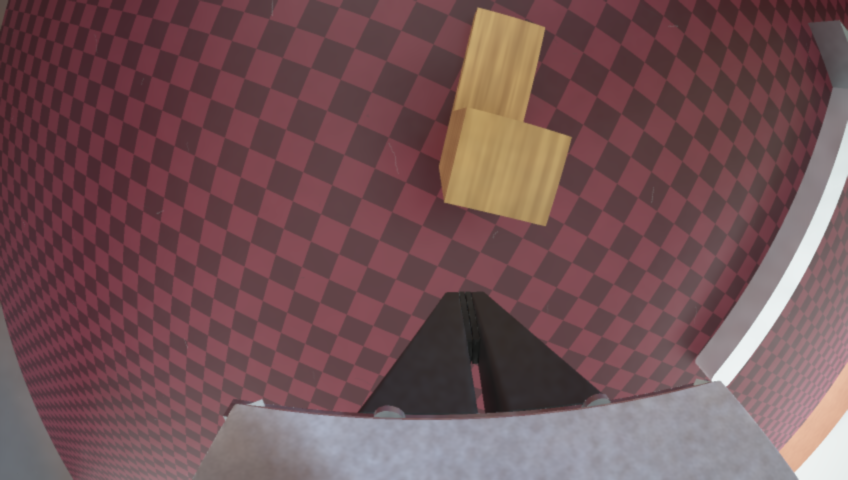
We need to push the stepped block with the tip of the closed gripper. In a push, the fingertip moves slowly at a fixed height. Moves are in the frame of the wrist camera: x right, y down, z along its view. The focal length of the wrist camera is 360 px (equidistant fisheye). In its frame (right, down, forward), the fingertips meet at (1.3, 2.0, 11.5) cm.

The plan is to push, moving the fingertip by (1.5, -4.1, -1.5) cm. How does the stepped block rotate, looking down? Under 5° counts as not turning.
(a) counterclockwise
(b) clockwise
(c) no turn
a

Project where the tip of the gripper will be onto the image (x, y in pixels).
(522, 169)

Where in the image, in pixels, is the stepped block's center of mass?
(491, 130)

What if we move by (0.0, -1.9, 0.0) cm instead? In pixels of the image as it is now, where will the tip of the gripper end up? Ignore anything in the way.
(464, 242)

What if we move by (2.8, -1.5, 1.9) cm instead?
(531, 252)
